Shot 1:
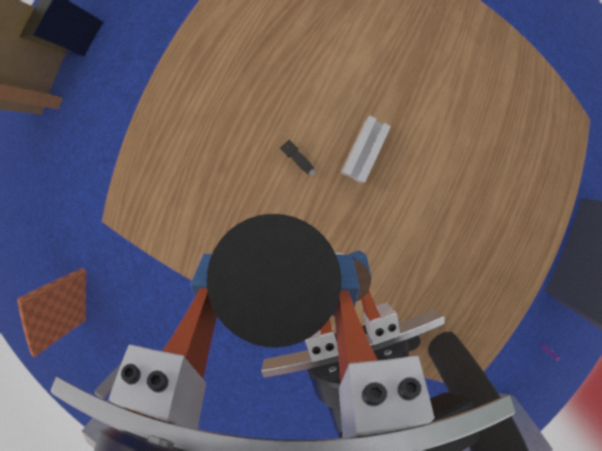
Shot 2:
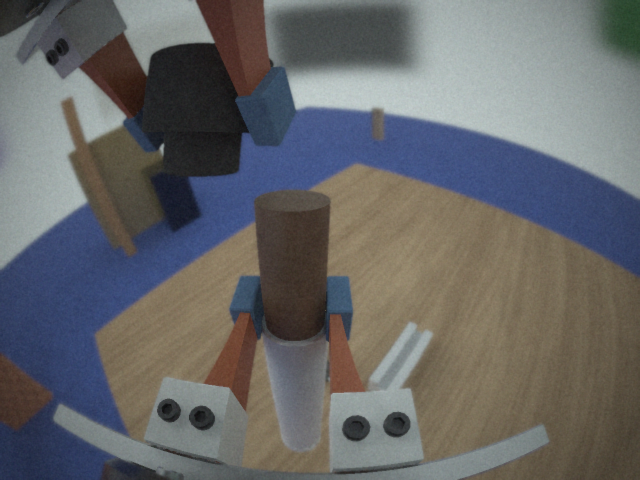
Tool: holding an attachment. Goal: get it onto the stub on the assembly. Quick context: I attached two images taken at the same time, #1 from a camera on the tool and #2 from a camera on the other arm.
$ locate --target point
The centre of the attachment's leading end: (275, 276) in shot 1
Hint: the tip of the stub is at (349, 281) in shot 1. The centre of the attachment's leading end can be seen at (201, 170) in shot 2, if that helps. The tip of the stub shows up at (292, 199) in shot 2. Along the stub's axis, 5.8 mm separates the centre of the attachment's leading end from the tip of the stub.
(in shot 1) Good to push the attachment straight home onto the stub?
No. Swing the attachment's tail end 5.2° left and 4.8° down in the image, pivoting on its leading end. Move the attachment 31.2 mm right and 3.5 mm down in the image. Then slide it straight on.
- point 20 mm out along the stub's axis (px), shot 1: (360, 290)
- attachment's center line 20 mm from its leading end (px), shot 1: (274, 278)
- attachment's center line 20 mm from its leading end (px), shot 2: (205, 104)
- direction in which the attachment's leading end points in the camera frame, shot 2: [-0.14, 0.91, 0.40]
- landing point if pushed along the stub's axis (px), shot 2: (202, 188)
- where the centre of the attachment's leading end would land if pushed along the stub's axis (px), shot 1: (276, 274)

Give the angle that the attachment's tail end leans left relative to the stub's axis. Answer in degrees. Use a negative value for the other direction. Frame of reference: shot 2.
-7.0

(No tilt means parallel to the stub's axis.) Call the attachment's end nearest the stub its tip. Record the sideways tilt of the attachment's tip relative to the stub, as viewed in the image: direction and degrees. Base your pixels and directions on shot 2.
Left, 7.0°
